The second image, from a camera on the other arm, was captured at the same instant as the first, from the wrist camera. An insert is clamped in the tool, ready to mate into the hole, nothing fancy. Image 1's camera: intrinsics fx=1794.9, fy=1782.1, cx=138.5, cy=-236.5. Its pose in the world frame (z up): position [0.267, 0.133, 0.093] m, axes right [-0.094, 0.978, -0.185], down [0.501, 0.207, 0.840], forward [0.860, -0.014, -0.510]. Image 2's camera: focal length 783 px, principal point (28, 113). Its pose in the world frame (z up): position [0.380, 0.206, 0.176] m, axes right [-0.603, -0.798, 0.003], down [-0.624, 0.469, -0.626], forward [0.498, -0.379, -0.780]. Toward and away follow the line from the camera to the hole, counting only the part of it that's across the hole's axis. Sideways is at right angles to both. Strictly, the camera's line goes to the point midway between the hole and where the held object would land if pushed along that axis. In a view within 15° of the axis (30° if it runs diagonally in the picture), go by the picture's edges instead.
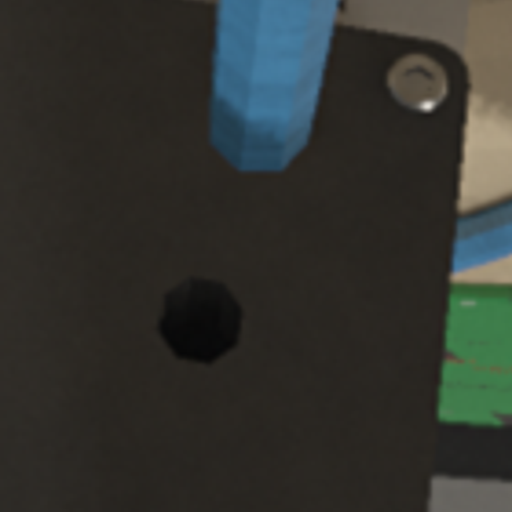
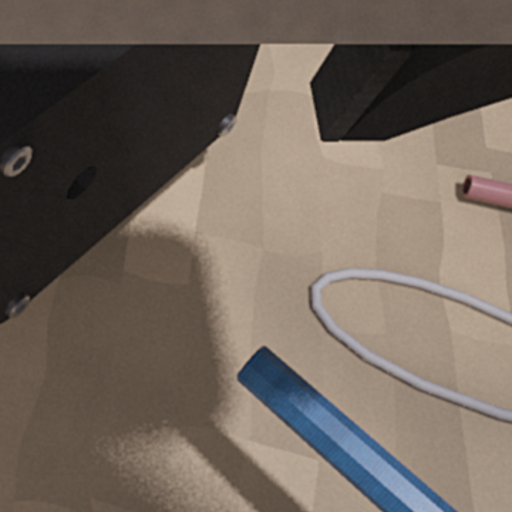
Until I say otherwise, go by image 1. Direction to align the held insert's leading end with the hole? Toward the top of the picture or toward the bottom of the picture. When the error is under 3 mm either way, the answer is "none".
down
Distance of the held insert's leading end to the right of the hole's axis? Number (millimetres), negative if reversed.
3.5
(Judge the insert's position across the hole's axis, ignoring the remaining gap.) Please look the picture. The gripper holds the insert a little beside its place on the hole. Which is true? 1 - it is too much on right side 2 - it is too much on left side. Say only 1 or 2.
1
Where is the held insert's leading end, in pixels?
(257, 126)
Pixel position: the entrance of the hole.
(200, 319)
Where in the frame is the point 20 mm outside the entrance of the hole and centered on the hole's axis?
(205, 261)
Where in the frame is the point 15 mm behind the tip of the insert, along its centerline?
(268, 51)
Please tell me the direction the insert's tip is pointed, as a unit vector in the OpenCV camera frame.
[0.01, 0.52, 0.85]
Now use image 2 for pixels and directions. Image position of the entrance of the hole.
(81, 183)
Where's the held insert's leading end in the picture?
(249, 361)
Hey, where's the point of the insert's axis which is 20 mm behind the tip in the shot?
(350, 451)
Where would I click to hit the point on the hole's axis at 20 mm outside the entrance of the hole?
(159, 250)
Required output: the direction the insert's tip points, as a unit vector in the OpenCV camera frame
[-0.68, -0.57, 0.46]
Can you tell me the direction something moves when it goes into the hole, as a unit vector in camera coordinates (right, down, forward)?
[-0.68, -0.57, 0.46]
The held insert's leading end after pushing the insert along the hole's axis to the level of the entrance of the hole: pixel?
(70, 203)
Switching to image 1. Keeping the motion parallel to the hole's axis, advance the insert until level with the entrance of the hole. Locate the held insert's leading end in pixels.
(235, 281)
